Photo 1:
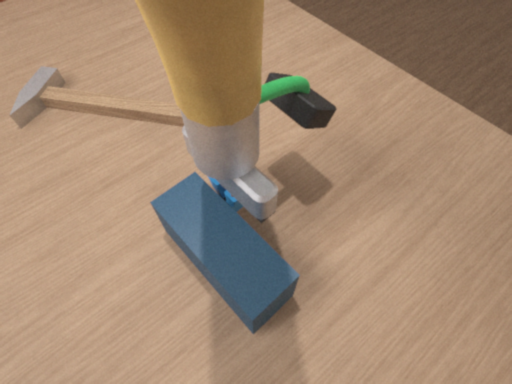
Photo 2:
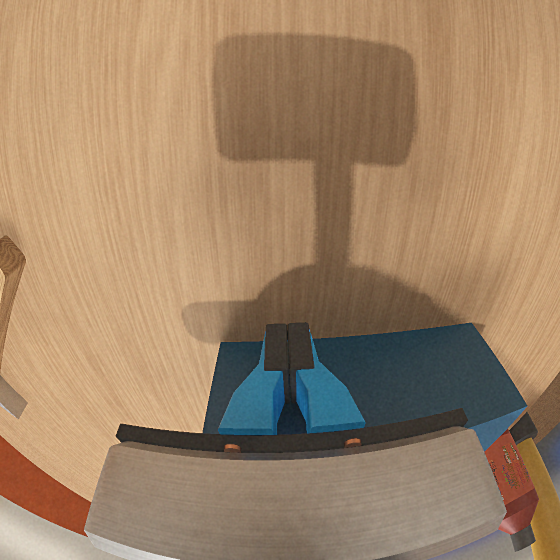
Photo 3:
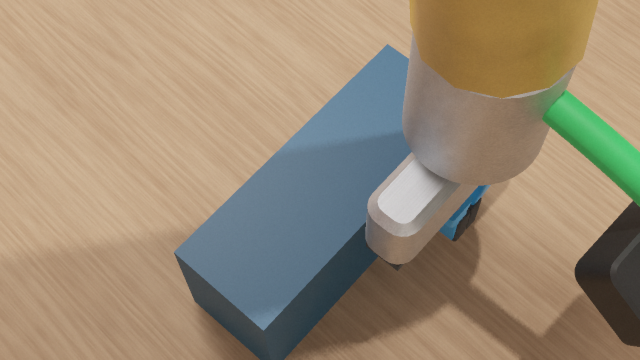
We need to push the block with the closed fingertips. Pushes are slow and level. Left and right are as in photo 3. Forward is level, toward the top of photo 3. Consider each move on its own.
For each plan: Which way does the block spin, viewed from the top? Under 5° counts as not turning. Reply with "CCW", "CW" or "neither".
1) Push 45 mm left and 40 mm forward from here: CCW
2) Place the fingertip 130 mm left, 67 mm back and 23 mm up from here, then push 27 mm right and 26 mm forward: neither
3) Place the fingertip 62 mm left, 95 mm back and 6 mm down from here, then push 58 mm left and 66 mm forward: CW
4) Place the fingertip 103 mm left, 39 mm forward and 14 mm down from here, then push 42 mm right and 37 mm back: neither
